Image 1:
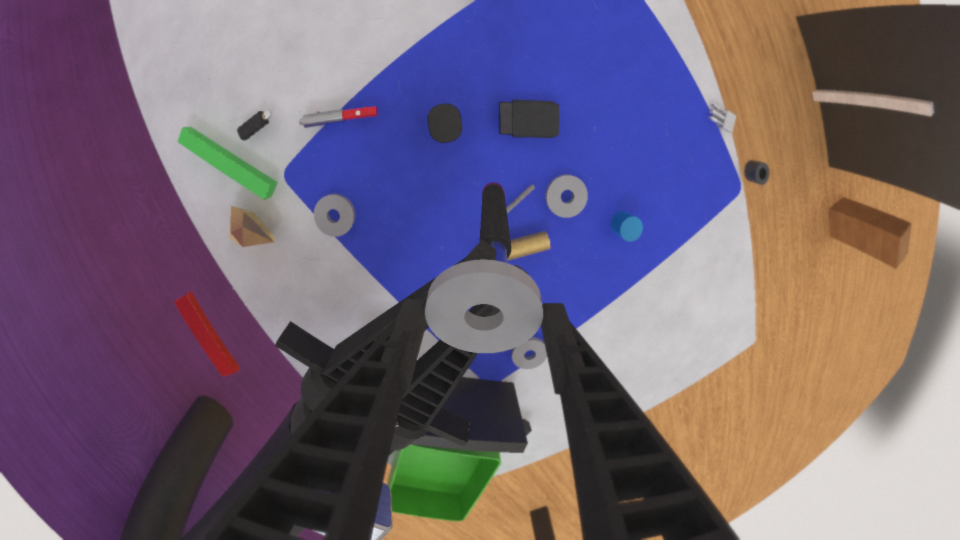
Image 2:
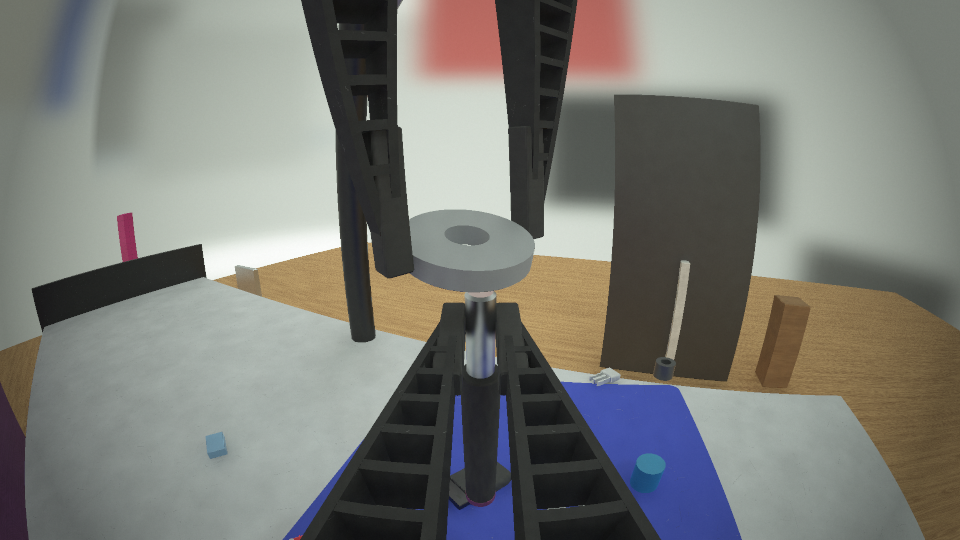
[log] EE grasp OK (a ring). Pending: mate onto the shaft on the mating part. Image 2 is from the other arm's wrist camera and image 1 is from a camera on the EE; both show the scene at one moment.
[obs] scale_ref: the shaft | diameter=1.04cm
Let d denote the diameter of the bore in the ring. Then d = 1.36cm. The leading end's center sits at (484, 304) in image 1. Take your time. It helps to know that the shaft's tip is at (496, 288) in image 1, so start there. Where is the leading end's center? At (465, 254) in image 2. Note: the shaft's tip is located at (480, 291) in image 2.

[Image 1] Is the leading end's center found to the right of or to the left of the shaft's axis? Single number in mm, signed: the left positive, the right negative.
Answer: 5
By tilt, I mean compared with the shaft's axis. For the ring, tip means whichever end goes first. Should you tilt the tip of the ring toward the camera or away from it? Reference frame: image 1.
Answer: away
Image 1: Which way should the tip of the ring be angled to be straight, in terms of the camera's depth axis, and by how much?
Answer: Away from the camera, 10°
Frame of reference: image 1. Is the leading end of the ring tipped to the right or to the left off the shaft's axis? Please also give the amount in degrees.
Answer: 0°
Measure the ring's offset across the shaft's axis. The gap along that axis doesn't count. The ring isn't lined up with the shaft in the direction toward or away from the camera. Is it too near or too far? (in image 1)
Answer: Too near
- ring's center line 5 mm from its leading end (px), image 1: (484, 314)
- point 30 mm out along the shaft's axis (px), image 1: (497, 338)
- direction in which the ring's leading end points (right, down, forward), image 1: [0.03, -0.64, 0.77]
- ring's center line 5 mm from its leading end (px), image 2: (466, 239)
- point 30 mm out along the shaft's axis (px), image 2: (480, 199)
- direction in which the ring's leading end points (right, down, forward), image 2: [-0.11, 0.85, 0.51]
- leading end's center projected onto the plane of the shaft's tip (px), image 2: (465, 293)
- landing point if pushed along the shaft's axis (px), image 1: (484, 284)
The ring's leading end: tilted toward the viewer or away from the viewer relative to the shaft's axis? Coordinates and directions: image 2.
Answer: away
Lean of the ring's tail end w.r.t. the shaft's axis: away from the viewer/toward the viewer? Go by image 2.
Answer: toward
